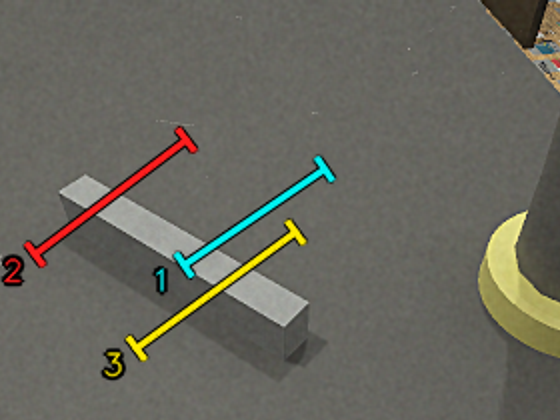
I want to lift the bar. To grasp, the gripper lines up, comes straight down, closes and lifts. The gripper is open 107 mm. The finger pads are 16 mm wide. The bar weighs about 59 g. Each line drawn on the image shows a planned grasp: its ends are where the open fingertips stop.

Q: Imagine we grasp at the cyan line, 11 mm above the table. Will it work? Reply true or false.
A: false
